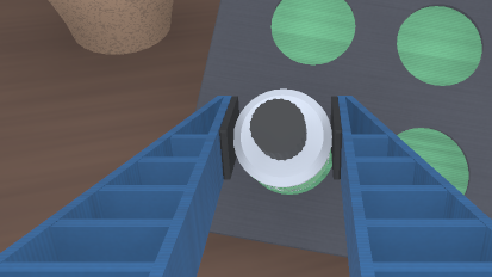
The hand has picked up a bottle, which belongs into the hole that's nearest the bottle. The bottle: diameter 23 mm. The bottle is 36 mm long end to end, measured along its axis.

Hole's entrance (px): (290, 148)
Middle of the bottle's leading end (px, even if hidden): (288, 150)
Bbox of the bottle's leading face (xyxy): [254, 116, 322, 184]
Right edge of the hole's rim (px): (335, 148)
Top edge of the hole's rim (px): (290, 105)
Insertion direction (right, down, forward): [0.02, 0.22, 0.98]
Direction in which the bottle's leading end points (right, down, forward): [0.02, 0.22, 0.98]
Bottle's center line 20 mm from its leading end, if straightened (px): (283, 138)
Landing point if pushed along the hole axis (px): (288, 150)
